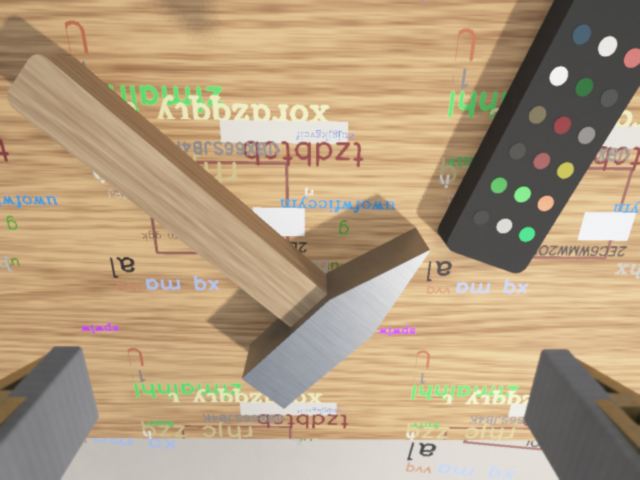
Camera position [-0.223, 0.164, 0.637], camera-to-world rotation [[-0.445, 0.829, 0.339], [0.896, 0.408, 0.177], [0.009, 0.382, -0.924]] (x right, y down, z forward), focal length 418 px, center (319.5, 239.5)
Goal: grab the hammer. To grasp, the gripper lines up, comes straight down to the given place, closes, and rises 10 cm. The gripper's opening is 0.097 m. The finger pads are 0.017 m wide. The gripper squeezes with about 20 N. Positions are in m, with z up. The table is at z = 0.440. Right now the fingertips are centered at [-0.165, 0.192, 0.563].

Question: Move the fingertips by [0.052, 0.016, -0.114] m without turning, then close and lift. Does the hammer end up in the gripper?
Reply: Yes

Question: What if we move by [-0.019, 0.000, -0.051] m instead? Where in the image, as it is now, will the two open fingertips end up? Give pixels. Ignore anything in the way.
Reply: [186, 228] and [490, 231]

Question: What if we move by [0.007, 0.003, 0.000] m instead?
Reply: [94, 409] and [520, 411]
